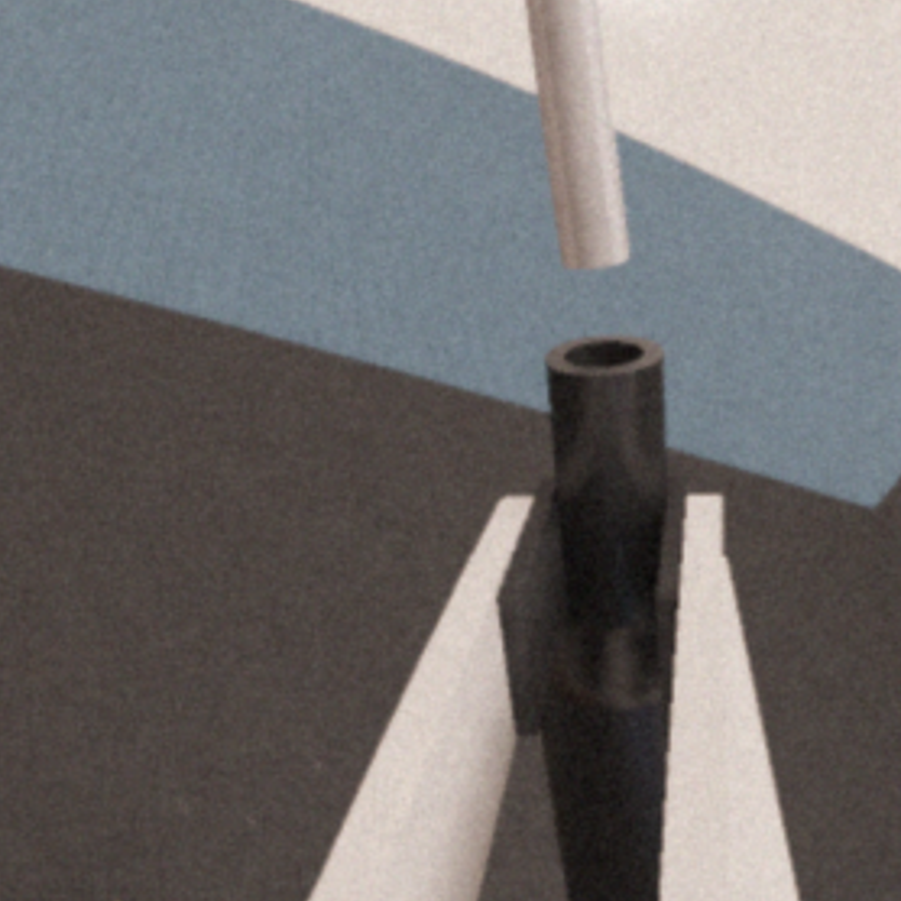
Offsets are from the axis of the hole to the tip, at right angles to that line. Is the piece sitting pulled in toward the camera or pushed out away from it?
Pushed out away from the camera, 15.3 mm.

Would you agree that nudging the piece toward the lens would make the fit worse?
No

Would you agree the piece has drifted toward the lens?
No

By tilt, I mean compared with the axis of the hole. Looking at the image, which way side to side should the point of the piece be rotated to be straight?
Left
